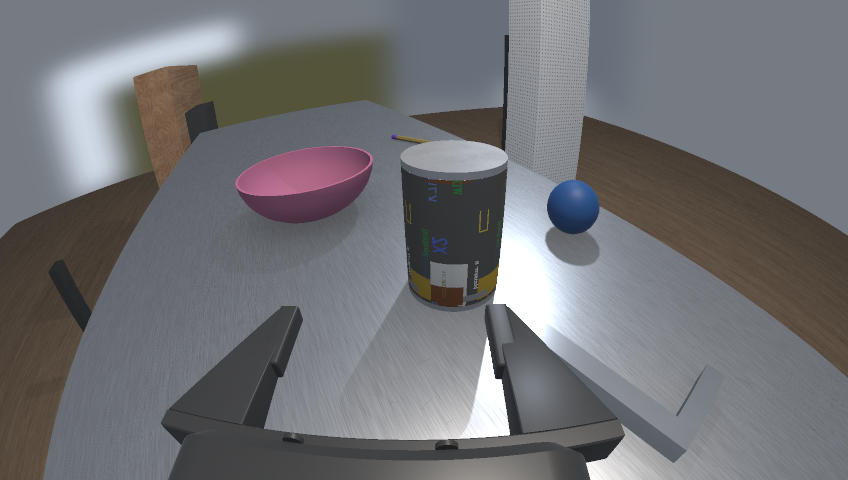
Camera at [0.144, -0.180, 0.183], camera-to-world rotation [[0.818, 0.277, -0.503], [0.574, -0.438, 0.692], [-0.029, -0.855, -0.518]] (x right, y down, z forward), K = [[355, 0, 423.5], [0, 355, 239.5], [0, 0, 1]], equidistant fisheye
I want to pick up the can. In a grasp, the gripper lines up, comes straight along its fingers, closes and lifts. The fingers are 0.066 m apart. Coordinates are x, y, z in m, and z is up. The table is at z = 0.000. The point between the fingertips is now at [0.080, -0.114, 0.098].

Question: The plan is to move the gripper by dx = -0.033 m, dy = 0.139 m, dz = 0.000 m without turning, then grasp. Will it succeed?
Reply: No

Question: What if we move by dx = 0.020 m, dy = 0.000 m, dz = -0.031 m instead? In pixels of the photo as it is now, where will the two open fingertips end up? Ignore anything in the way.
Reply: [353, 390] and [522, 385]

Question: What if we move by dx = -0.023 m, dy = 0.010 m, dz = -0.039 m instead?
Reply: [308, 341] and [444, 342]
